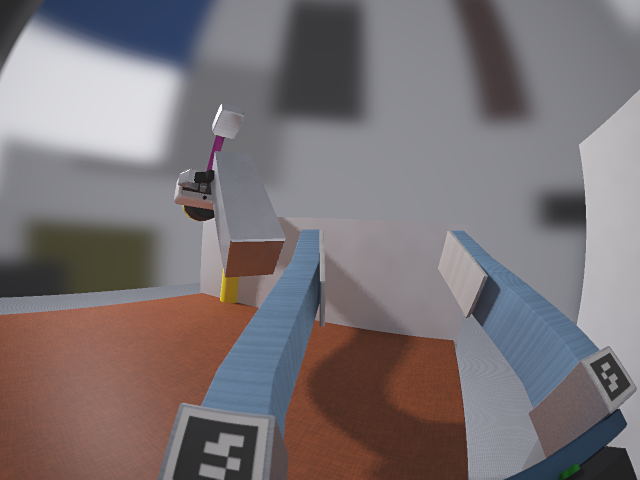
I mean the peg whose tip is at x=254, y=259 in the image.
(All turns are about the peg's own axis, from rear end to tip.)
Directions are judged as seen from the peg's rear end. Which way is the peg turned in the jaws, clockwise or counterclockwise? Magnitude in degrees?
Clockwise, 10 degrees
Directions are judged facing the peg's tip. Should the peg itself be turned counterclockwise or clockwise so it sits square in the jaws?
Clockwise
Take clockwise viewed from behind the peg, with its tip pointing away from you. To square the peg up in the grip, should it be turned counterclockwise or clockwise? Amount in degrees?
Counterclockwise, 10 degrees
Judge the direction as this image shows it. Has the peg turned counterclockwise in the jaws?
Yes
